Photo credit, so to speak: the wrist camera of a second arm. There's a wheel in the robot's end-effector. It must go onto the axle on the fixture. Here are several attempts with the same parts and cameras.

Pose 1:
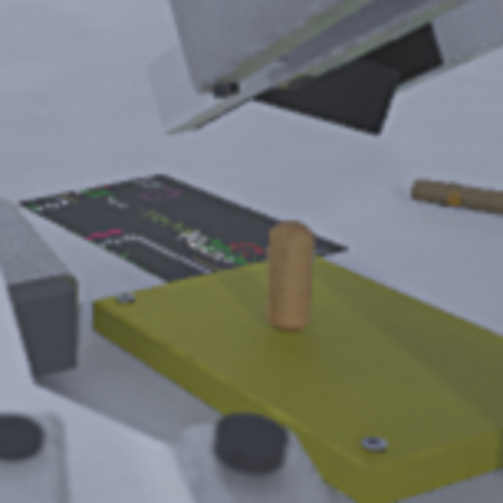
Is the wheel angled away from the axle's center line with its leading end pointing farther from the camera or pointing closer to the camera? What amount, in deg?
14° closer

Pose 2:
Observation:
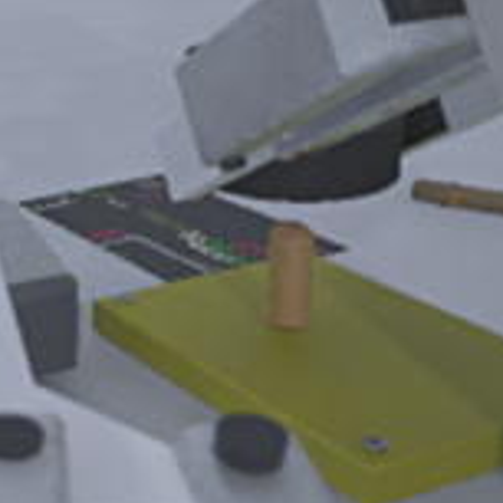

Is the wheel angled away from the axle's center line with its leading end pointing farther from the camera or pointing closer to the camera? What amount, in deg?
0°

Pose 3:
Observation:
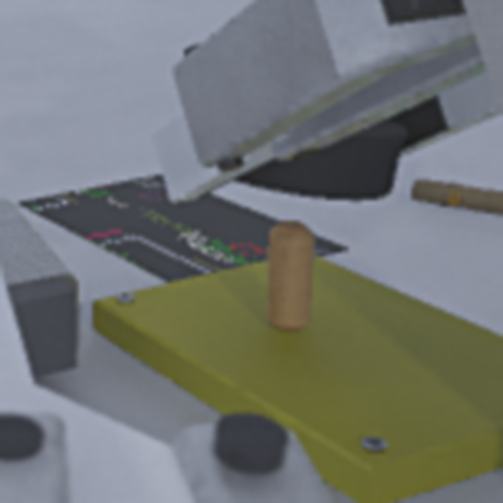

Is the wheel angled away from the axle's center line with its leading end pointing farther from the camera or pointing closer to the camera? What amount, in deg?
6° closer
